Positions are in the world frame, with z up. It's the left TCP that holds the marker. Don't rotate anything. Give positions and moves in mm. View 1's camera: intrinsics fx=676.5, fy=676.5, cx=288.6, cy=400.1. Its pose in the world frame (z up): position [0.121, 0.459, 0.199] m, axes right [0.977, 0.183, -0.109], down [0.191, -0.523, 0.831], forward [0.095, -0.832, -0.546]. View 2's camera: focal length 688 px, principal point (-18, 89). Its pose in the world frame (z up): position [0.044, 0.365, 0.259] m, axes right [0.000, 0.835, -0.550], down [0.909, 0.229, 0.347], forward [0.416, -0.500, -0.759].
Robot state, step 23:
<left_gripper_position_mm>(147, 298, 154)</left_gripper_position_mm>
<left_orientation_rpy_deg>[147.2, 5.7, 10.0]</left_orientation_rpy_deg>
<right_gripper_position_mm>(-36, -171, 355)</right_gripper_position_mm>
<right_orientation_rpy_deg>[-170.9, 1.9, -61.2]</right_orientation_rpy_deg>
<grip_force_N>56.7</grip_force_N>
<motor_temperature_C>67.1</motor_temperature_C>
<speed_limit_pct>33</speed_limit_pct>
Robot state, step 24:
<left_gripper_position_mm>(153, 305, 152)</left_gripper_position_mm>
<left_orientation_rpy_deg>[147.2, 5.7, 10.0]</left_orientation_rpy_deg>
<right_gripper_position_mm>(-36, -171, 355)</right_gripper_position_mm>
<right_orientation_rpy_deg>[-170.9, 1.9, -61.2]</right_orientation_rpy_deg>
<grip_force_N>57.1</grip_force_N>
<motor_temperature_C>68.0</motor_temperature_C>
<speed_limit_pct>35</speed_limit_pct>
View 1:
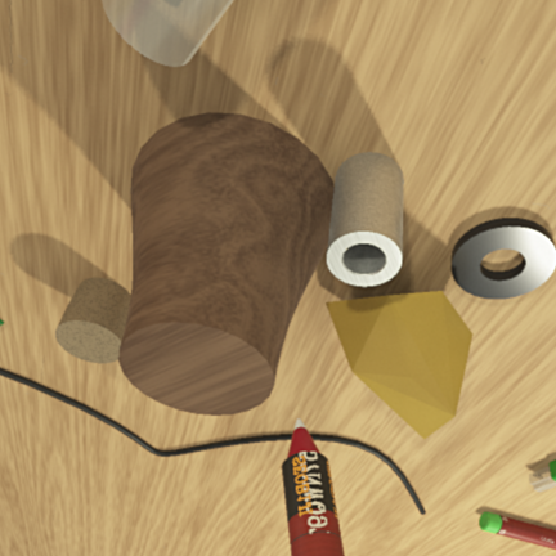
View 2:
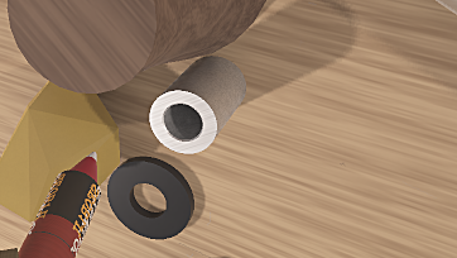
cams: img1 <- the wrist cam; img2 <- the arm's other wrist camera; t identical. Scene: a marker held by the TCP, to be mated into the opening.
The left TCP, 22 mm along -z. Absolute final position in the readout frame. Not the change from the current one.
(153, 305, 130)
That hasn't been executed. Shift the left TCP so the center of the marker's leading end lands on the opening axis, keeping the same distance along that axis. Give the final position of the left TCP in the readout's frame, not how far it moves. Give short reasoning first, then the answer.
Now at (153, 305, 152)
Move by (14, 7, 0)
x: 153 + 14 = 167
y: 305 + 7 = 312
z: 152 + 0 = 152
Answer: (167, 312, 152)
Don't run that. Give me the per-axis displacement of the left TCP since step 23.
(6, 7, -2)
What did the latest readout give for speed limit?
35%
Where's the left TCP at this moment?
(153, 305, 152)
